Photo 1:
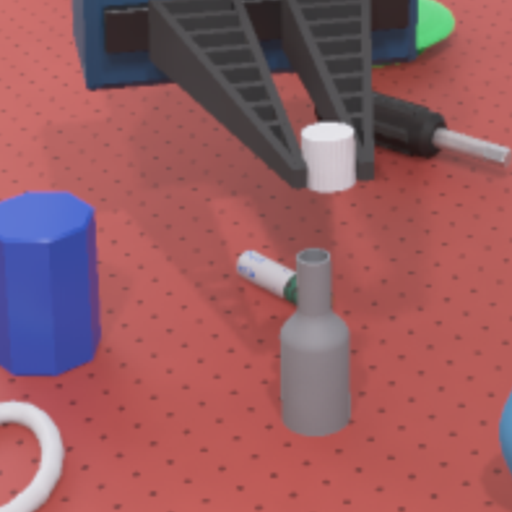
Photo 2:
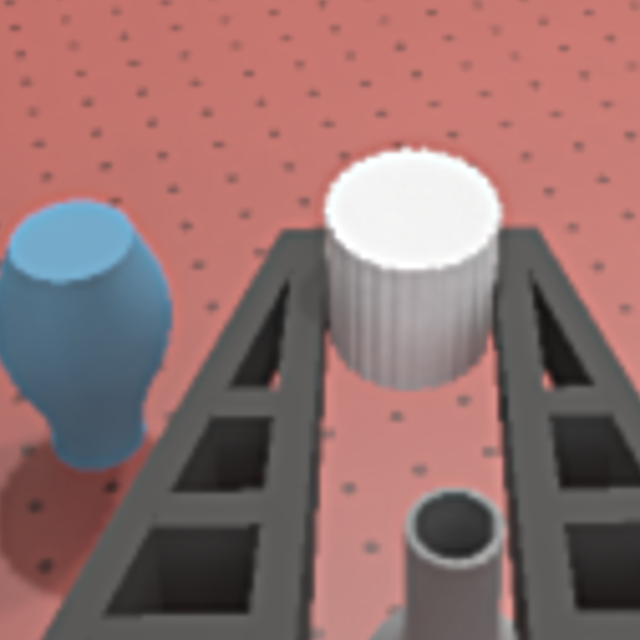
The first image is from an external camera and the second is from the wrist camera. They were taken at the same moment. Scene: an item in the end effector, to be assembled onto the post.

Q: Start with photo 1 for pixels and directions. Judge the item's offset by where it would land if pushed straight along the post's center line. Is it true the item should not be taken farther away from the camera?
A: No
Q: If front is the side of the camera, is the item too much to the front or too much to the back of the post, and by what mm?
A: Too much to the front, 2 mm.
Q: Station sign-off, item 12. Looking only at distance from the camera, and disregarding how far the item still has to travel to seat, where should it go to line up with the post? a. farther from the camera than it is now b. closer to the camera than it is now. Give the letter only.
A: a
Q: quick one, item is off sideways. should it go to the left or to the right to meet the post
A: to the left
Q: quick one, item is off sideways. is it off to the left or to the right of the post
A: to the right
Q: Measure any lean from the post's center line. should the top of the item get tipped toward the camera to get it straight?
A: yes
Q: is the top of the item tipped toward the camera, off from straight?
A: no
